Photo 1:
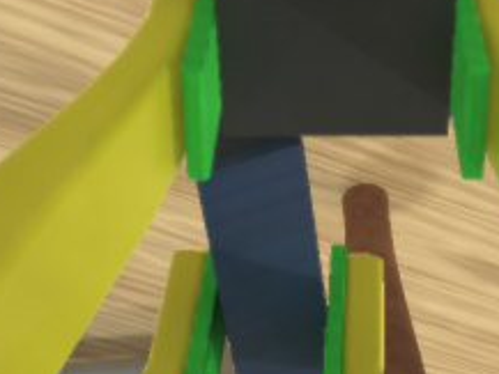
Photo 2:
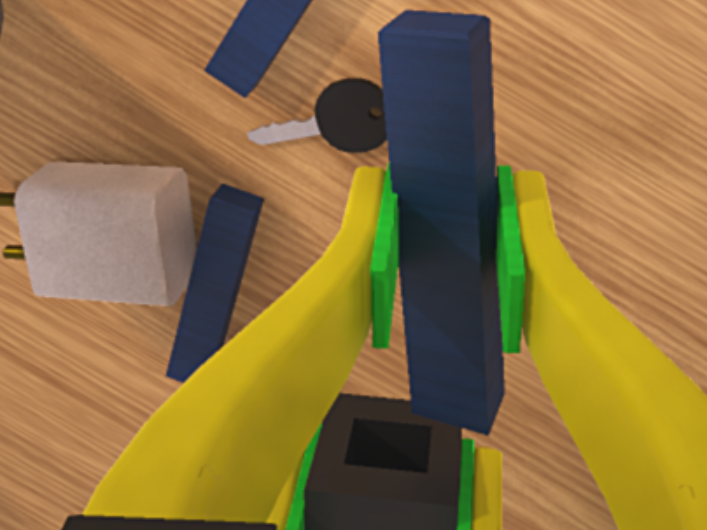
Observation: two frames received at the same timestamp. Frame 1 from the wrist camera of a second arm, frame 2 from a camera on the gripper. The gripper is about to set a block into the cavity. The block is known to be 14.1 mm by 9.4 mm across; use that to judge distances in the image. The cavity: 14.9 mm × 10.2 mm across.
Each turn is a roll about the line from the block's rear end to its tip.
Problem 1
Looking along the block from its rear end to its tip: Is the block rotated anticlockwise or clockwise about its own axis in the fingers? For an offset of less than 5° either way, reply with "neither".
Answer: clockwise
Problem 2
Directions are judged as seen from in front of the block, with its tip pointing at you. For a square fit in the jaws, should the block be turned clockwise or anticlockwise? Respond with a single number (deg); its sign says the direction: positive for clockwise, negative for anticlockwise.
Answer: 20.3
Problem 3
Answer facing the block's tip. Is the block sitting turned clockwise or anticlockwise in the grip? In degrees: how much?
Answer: anticlockwise, 20.3°
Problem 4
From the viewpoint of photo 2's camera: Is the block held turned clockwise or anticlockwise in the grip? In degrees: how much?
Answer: clockwise, 20.3°
